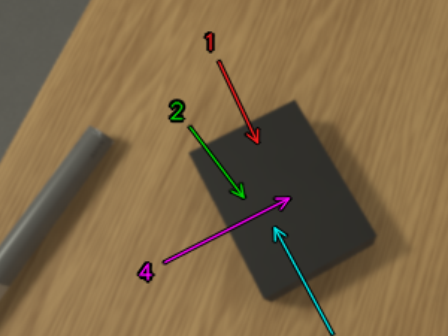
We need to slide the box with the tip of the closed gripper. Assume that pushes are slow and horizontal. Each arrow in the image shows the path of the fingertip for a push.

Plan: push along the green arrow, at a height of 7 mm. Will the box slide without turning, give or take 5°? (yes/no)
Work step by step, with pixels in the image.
The push goes from (190, 127) to (243, 197).
In the image, it goes mostly down.
The center of mass is at (283, 199).
The push's line passes left of the center of mass.
Pushing down, left of the center of mass, turns it counterclockwise.
Answer: no
